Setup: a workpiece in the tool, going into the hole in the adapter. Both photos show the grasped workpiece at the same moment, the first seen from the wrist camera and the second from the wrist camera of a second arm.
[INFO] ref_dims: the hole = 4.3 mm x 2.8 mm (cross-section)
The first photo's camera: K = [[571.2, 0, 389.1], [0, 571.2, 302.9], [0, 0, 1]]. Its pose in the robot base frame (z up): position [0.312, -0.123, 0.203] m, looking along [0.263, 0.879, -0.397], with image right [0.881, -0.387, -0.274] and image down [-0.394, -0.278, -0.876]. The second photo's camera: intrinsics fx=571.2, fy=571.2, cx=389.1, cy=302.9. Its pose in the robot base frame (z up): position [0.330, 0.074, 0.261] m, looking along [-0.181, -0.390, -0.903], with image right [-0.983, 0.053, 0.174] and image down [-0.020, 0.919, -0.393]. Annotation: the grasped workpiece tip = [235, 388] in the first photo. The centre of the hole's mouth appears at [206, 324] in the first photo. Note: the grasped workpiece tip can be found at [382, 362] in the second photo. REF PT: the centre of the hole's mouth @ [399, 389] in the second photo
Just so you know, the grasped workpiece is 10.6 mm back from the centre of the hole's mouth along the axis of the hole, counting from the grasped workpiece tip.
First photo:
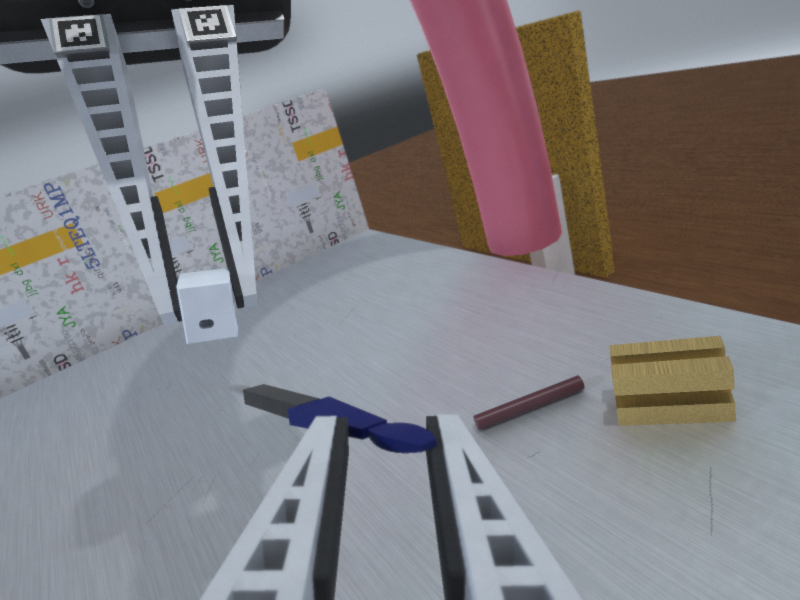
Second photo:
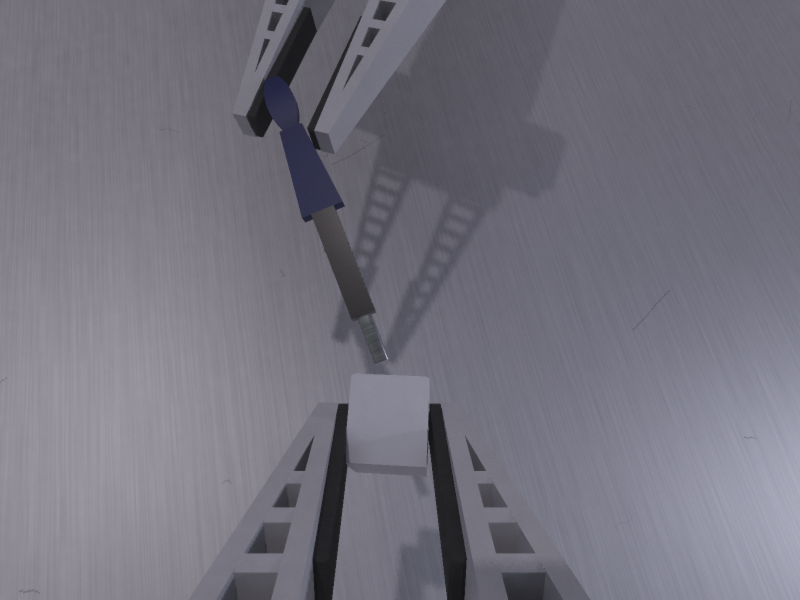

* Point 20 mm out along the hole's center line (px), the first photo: [205, 348]
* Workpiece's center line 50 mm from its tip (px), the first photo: [329, 416]
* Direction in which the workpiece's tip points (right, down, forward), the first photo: [-0.63, -0.01, 0.78]
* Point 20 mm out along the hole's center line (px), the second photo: [404, 301]
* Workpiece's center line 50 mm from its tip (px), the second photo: [312, 183]
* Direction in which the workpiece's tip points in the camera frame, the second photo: [0.36, 0.91, -0.18]
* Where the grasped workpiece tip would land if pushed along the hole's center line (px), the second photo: [379, 405]
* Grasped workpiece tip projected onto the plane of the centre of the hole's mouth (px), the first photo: [234, 373]

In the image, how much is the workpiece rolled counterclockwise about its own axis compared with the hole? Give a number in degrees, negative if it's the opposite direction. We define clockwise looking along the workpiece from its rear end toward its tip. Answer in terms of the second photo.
-3

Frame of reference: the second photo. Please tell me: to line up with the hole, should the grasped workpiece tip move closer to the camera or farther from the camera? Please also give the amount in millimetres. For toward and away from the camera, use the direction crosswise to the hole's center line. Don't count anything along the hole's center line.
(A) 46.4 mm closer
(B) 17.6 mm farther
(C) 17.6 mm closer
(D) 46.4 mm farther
C

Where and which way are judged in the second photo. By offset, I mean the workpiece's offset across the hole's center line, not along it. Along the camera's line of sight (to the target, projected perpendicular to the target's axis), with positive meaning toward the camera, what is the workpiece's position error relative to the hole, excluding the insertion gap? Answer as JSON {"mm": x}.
{"mm": -17.6}

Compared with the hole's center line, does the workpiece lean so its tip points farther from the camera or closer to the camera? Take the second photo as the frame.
Farther

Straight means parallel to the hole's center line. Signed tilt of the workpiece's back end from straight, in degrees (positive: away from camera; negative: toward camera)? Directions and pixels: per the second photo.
-10°

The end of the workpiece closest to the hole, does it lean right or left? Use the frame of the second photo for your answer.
It leans right.

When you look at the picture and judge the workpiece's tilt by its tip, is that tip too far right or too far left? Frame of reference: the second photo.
The tip is too far right.
